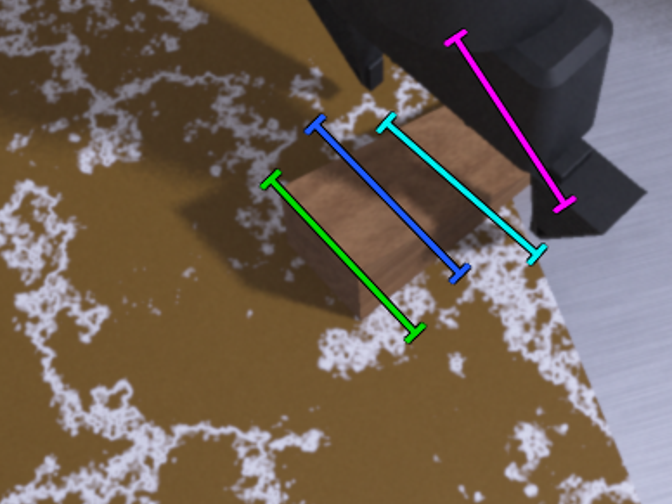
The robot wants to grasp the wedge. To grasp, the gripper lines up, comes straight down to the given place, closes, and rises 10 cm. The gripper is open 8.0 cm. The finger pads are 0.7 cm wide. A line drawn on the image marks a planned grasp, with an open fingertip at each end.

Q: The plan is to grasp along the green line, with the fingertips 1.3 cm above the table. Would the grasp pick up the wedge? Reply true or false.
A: true
